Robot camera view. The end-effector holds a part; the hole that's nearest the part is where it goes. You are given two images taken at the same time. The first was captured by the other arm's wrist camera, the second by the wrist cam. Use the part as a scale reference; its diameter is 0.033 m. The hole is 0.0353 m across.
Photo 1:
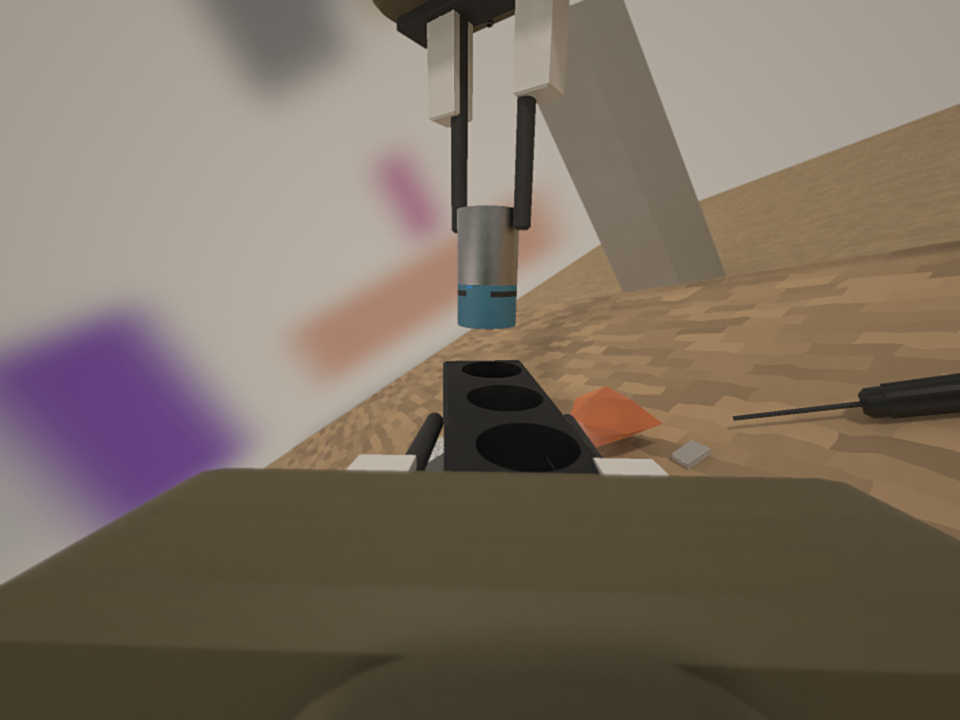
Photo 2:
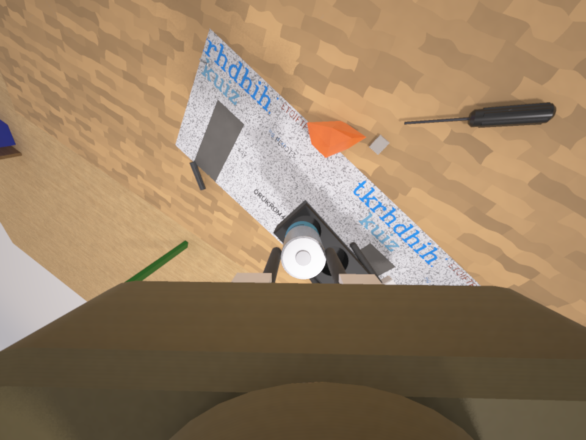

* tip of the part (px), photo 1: (486, 324)
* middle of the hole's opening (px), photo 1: (491, 369)
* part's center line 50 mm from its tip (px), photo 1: (488, 231)
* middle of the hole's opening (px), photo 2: (305, 231)
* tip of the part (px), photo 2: (302, 237)
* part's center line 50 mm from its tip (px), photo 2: (303, 253)
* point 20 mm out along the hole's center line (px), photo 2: (305, 235)
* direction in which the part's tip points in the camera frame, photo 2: [0.03, -0.17, 0.99]
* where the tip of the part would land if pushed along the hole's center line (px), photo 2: (301, 231)
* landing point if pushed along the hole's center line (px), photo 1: (485, 368)
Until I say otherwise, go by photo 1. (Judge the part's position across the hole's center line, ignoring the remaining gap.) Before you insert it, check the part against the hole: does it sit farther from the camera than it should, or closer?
Farther
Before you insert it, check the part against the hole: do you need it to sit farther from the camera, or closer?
Closer
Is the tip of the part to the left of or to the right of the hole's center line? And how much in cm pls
left, 0.35 cm
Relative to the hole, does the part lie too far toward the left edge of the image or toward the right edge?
It lies too far toward the left edge.
